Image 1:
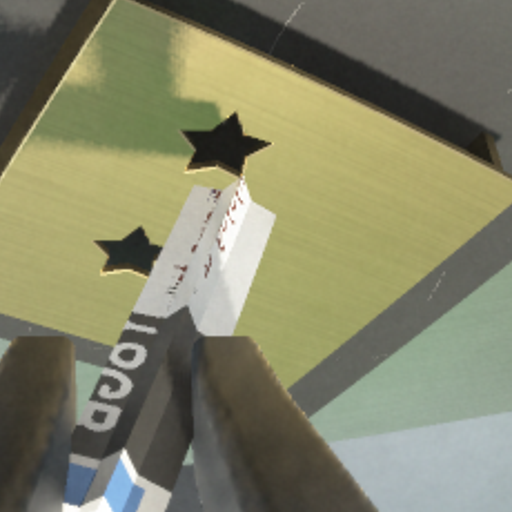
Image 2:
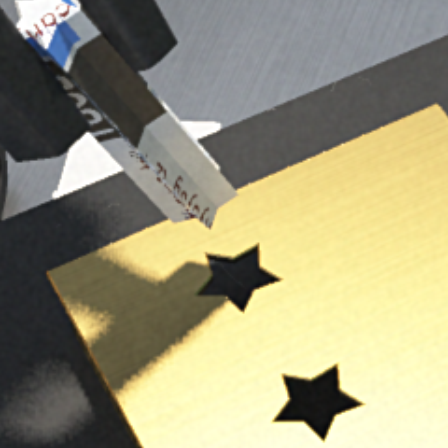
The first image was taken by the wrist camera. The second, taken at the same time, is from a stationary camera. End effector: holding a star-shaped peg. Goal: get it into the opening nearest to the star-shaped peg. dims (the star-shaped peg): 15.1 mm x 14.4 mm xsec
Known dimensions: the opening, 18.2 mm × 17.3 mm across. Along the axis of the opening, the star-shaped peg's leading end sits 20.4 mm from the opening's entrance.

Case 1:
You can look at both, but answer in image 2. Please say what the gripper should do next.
Swing the star-shaped peg's tail end 20° right and 7° away from the camera, pivoting on its tip. Shift the star-shaped peg 4.1 mm right and 4.1 mm toward the camera. Then push it straight in.
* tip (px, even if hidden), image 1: [233, 207]
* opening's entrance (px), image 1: [223, 148]
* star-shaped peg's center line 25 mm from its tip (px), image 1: [193, 300]
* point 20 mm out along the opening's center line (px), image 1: [229, 227]
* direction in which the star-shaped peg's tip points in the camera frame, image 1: [0.32, -0.67, 0.67]
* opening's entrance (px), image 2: [236, 276]
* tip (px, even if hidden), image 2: [206, 201]
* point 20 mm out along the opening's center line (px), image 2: [228, 214]
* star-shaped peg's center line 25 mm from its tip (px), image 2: [152, 141]
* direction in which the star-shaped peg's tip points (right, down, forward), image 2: [0.33, 0.58, 0.75]
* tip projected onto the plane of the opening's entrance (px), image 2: [215, 264]
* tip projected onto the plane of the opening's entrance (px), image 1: [226, 126]
